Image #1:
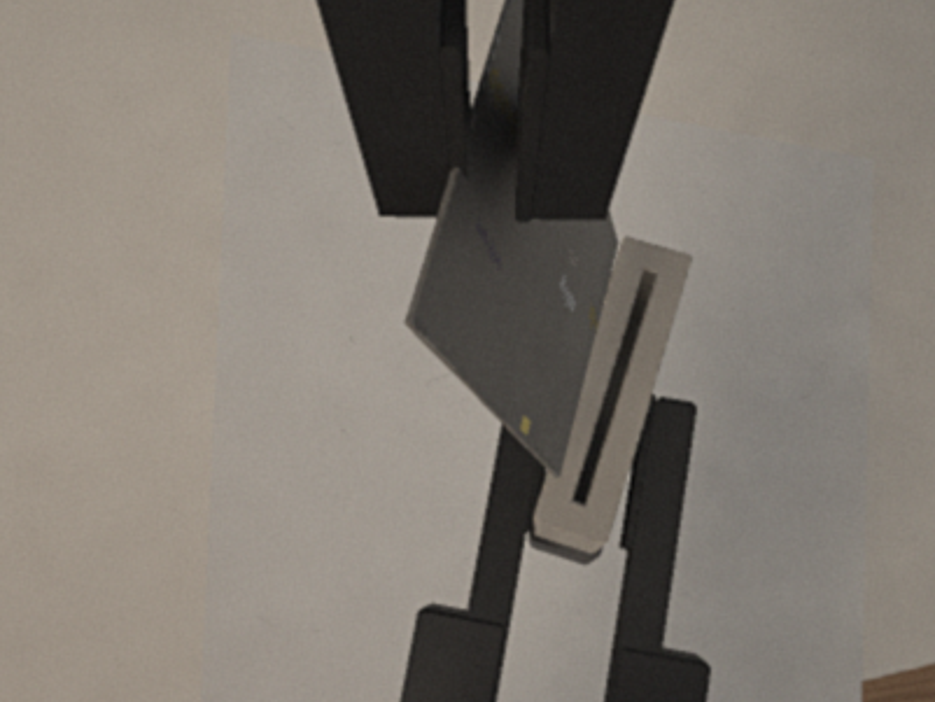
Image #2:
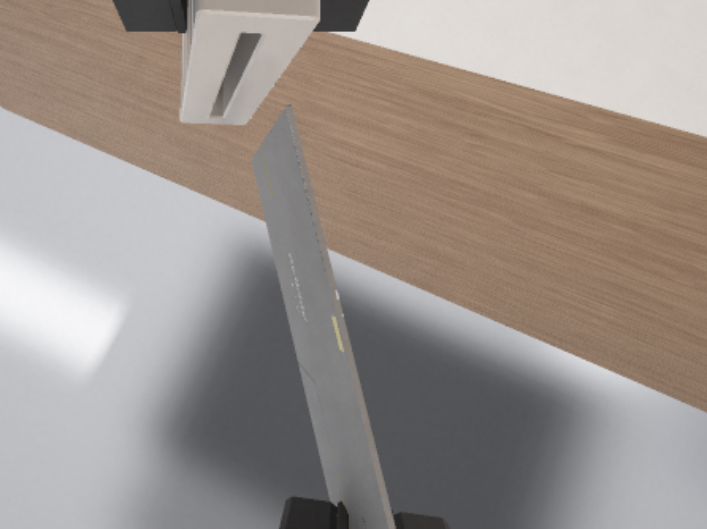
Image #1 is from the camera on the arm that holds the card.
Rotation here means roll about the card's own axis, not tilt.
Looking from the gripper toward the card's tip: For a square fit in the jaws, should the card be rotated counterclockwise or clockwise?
counterclockwise
